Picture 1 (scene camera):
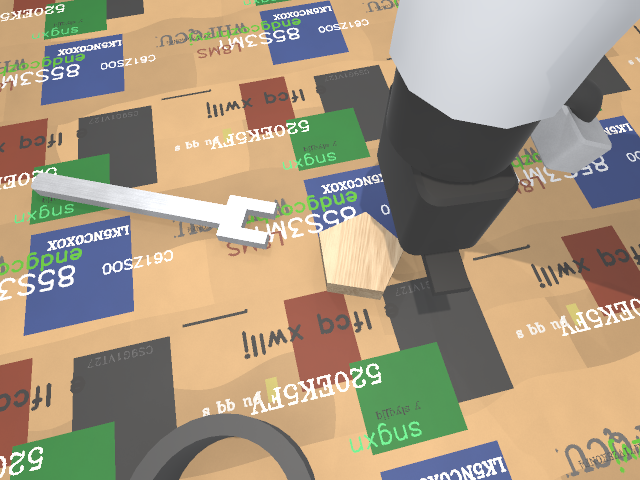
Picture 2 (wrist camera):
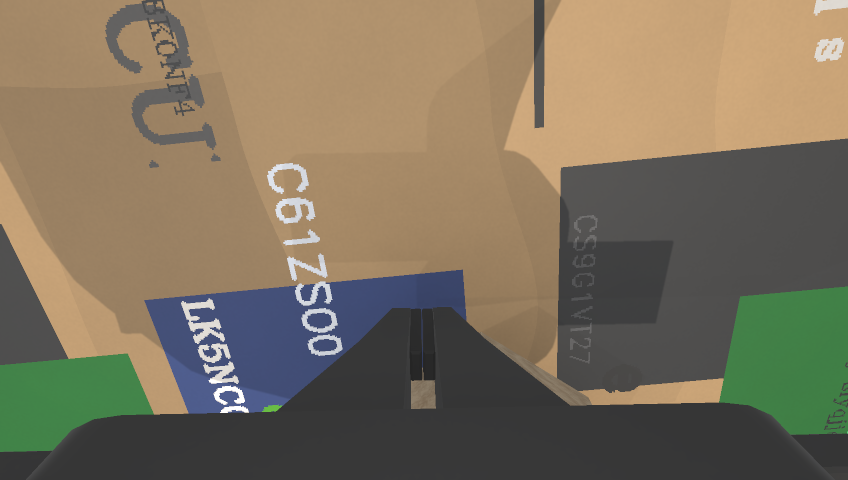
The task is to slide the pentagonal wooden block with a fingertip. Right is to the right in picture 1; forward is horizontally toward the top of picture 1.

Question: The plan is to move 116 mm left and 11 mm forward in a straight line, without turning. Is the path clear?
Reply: No.
